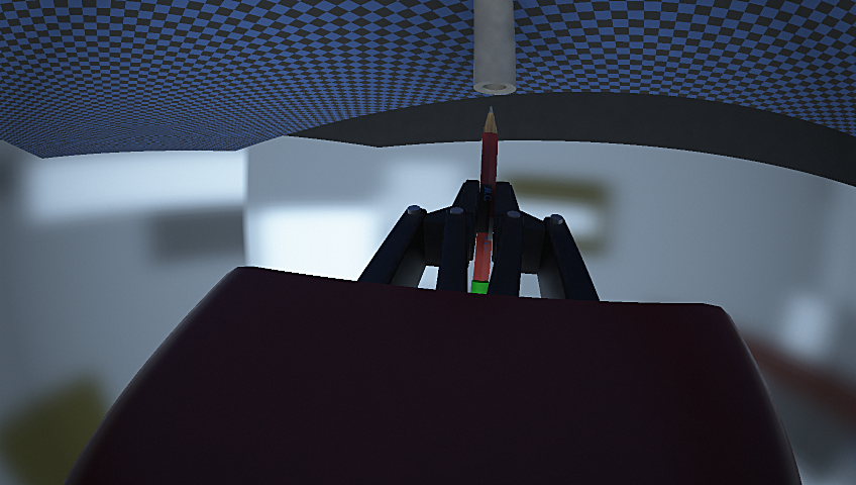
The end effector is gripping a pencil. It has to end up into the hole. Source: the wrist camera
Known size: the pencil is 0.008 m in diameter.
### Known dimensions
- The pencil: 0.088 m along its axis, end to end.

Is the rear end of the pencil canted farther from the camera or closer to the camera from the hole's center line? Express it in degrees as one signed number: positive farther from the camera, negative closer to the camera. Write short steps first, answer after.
If it were straight, the pencil would be seen about 74° from end-on
It's seen about 68° from end-on
Its rear end leans 74 - 68 = 6° closer to the camera, so its leading end points farther from the camera
Answer: -6

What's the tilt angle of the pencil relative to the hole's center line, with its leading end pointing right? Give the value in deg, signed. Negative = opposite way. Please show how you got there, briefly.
Leading end at (491, 106)
50 mm back along its center line: (486, 213)
If it were straight, that would be at (487, 213)
The difference has a component of 1.1 px left
At about 2.2 px/mm, that's 1.1 / 2.2 = 0.5 mm
Its rear end leans asin(0.5 / 50) = 1° that way, so its leading end points right
Answer: 1
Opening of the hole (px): (494, 88)
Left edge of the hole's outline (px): (483, 88)
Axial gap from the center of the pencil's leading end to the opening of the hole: 9.3 mm
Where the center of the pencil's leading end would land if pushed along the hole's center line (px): (491, 88)
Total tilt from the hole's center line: 6°
